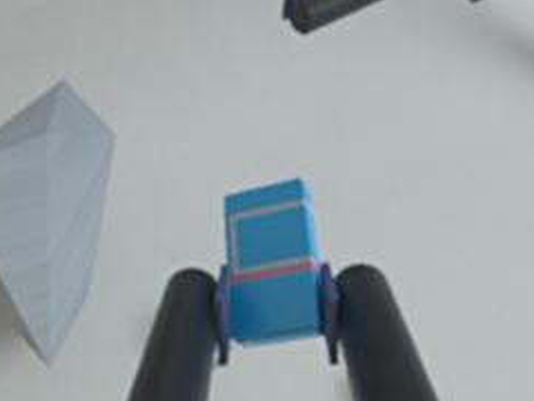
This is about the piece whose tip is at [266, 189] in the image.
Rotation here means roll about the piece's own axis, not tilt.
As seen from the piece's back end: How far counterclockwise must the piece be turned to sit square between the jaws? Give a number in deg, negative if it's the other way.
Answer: -18

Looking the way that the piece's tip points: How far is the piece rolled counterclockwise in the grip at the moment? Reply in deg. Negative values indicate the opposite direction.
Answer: 18

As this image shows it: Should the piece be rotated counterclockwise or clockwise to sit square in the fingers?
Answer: clockwise

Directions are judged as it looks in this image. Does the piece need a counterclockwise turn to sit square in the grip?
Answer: no
